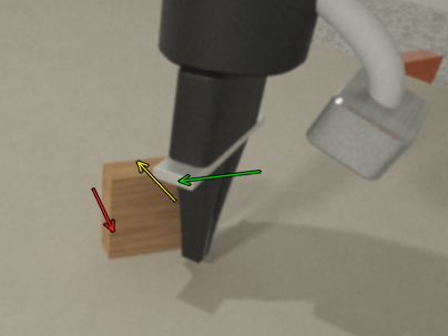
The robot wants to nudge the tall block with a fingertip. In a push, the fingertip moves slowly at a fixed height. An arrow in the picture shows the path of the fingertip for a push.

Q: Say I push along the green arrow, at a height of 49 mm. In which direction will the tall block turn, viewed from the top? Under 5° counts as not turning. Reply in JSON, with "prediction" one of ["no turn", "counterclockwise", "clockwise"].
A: {"prediction": "no turn"}
